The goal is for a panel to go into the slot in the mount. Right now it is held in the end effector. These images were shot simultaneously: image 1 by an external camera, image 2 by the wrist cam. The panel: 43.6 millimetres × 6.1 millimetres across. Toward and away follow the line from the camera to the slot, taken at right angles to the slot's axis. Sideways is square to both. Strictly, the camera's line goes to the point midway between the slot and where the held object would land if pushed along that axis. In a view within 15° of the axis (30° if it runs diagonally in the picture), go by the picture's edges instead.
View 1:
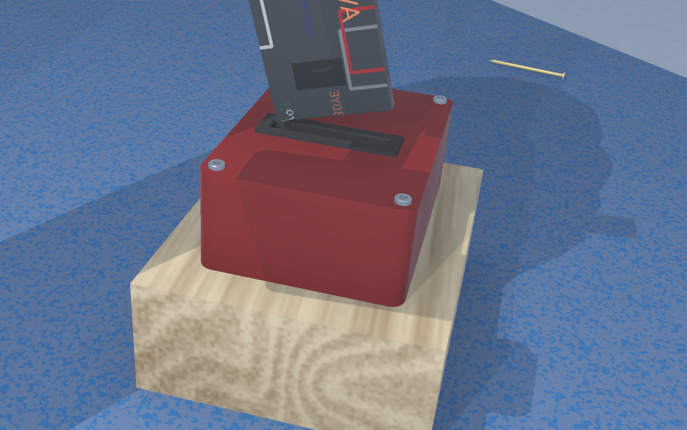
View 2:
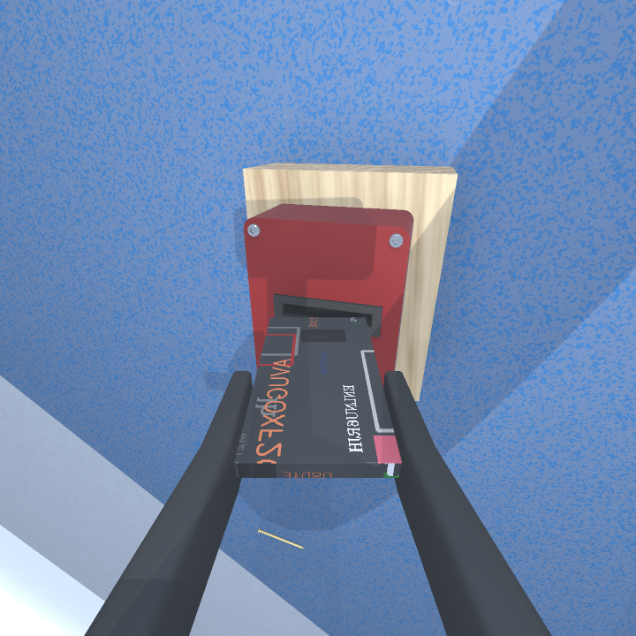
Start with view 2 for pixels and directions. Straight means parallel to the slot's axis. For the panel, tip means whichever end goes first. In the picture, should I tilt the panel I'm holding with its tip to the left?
No

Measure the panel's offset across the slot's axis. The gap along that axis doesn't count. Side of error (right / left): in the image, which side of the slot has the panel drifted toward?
Left

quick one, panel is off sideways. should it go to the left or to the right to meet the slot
to the right
